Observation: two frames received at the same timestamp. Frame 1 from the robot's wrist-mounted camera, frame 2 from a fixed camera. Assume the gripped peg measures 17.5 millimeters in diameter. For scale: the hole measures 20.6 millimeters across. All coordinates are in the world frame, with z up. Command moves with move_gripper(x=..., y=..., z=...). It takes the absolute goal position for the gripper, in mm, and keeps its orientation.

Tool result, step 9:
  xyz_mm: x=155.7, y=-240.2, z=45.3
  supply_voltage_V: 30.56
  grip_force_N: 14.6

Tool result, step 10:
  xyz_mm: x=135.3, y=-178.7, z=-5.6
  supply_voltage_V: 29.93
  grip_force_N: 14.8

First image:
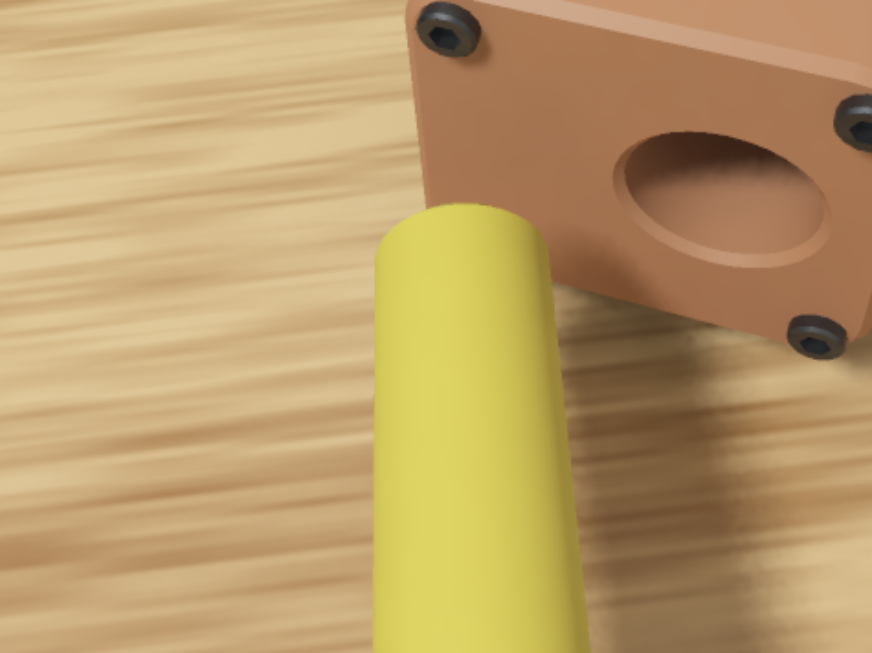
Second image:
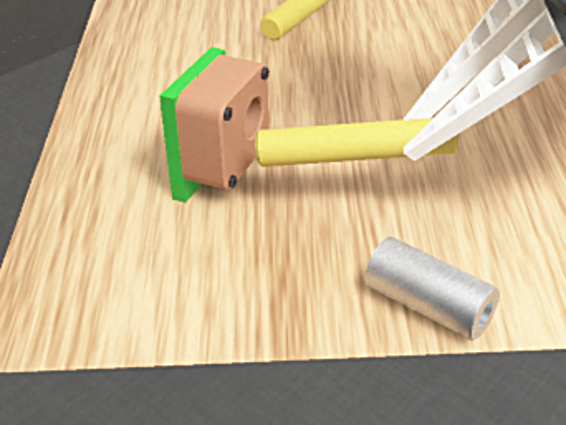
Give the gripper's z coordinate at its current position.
-5.6 mm
